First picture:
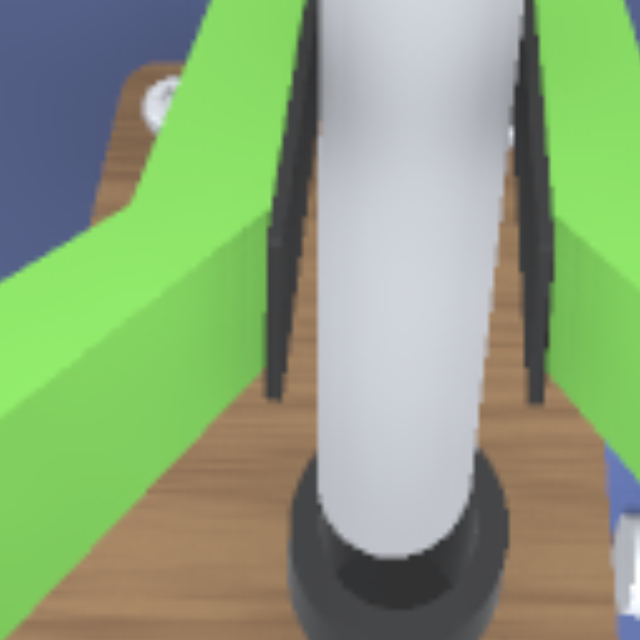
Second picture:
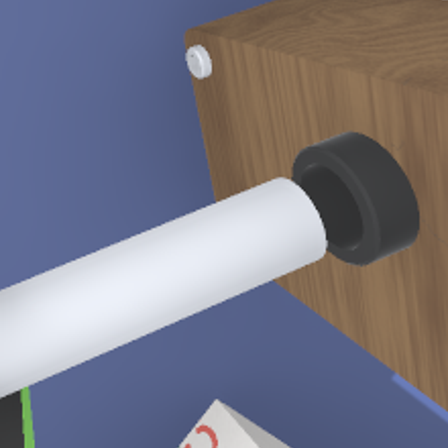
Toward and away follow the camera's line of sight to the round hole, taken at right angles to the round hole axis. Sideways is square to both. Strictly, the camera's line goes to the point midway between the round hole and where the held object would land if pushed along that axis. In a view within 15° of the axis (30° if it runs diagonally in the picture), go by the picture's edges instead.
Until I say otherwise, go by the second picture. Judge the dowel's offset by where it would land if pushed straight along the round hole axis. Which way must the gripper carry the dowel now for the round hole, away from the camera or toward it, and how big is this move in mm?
Toward the camera, 1 mm.
